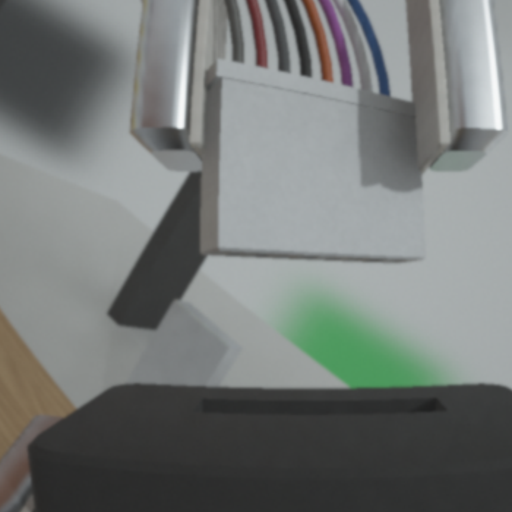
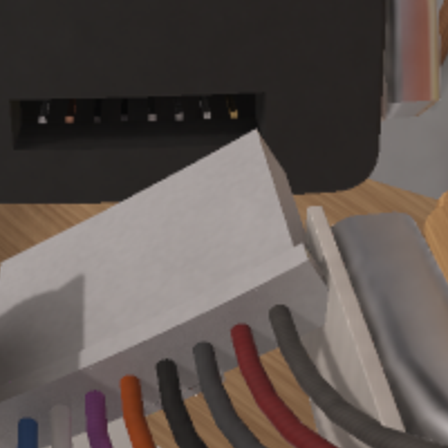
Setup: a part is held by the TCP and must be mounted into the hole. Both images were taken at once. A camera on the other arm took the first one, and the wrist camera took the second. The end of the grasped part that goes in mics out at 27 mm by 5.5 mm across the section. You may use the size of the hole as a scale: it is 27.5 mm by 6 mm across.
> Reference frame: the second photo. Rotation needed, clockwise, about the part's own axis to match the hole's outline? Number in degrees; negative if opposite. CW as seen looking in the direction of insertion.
30

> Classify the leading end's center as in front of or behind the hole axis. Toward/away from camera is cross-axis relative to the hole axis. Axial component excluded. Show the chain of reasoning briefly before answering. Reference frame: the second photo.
The second photo: leading end at (139, 219), hole at (138, 123)
The first photo: leading end at (321, 258), hole at (320, 407)
Let g be the gap along the axis, d the offset away from the second photo's camera, and s the offset to the right in the second photo
s ≈ -0.1 mm
In the second photo it looks 8.9 mm out along the axis: 0.37 g + 0.93 d = 8.9
In the first photo it looks 16.7 mm out along the axis: 0.96 g + 0.27 d = 16.7
Solving: g = 16.6 mm, d = 3.0 mm
So: behind

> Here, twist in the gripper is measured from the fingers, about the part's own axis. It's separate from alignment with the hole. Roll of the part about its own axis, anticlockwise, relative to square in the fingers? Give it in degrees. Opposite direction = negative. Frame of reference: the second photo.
30

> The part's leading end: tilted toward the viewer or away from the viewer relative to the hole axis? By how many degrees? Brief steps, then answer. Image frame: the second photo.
Leading end at (139, 219)
20 mm back along its center line: (147, 371)
If it were straight, that would be at (143, 349)
The difference has a component of 23.1 px away from the viewer
At about 10.77 px/mm, that's 23.1 / 10.77 = 2.1 mm
Its rear end leans asin(2.1 / 20) = 6° that way, so its leading end points toward the viewer
So: 6 degrees toward
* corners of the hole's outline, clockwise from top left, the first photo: (202, 398), (436, 397), (448, 411), (192, 412)
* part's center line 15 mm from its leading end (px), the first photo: (318, 131)
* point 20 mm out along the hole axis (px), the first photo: (320, 226)
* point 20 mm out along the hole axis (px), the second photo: (140, 208)
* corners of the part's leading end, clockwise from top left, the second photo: (1, 260), (255, 127), (284, 171), (35, 298)
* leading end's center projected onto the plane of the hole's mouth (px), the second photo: (138, 148)
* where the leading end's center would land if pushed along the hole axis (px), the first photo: (320, 400)
